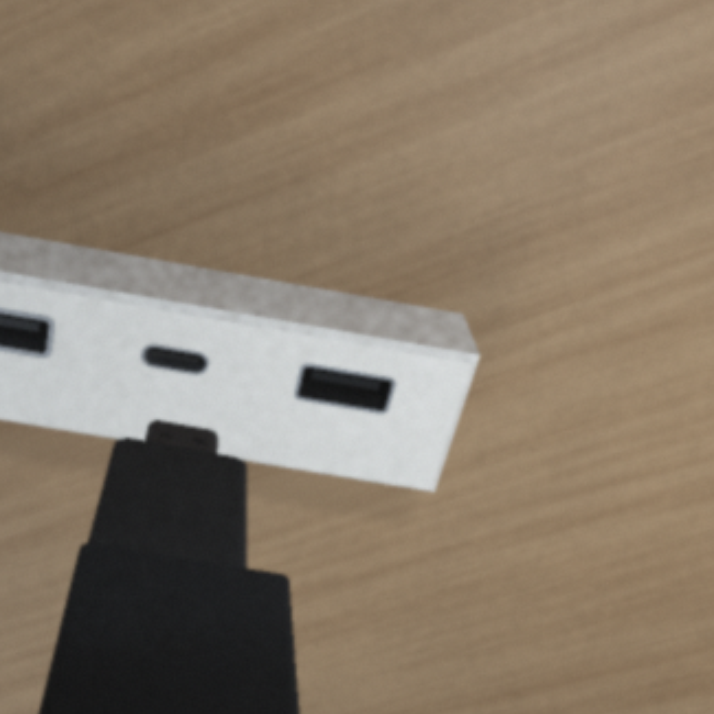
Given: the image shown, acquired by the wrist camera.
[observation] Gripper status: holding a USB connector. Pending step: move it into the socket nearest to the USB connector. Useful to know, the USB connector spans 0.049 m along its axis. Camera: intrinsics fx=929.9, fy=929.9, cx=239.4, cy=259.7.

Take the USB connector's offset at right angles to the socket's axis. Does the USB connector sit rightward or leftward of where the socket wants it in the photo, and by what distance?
Rightward, 2.5 mm

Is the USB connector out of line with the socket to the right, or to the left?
right

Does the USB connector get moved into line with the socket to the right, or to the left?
left

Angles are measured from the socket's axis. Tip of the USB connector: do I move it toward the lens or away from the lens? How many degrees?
Toward the lens, 5°

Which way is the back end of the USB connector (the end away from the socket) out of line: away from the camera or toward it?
Toward it

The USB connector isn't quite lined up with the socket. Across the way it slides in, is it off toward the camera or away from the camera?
toward

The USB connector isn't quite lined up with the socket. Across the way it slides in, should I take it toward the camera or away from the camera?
away

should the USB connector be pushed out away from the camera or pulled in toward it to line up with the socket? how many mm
pushed out away from the camera, 3.9 mm
